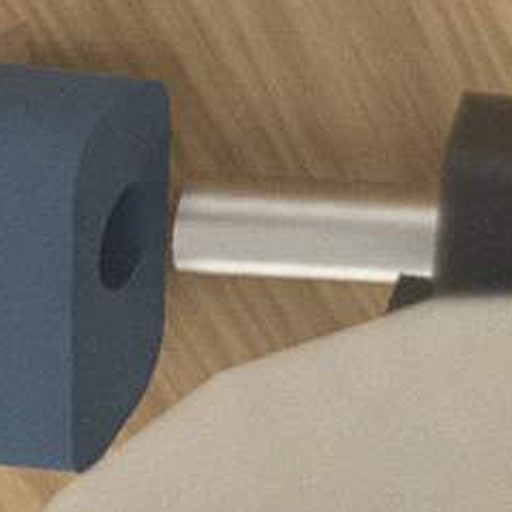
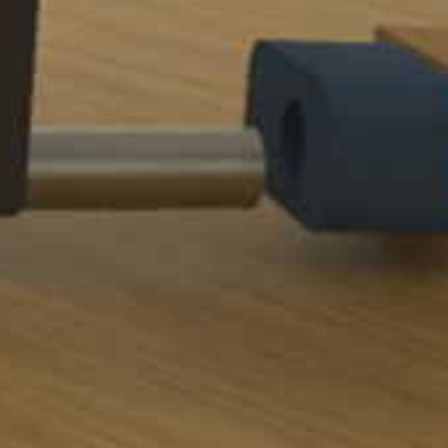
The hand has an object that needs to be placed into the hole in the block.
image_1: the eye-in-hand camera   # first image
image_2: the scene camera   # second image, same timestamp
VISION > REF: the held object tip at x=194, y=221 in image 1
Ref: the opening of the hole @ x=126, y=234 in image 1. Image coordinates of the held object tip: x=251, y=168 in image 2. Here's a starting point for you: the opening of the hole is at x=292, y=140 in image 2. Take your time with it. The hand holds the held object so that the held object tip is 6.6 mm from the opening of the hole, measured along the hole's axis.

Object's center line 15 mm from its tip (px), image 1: x=307, y=227
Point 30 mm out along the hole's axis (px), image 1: x=361, y=259
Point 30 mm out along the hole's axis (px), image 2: x=113, y=136
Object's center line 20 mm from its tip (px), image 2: x=133, y=168
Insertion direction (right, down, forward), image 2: [0.98, 0.05, 0.20]
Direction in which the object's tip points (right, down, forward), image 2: [0.97, 0.03, 0.25]
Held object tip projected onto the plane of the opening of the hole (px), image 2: x=290, y=169
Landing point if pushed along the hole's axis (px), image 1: x=144, y=216
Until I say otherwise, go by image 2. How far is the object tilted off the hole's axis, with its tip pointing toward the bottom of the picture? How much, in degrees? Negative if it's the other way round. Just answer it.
-1.3
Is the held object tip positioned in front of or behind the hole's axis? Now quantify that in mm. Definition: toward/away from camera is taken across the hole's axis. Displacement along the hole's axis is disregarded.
Behind, 1.1 mm
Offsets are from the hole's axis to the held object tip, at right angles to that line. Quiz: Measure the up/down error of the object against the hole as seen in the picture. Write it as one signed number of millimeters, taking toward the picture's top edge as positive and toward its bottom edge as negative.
-4.7 mm
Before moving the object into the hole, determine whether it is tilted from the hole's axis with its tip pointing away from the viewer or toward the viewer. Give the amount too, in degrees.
Away, 2.4°
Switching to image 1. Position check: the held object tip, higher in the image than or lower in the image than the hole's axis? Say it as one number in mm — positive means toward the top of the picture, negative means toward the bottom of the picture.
2.5
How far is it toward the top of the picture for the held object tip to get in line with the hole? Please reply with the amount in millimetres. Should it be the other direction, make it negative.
-2.5
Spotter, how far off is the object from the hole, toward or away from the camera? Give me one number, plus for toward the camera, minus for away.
-4.1 mm
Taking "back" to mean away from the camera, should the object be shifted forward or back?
forward
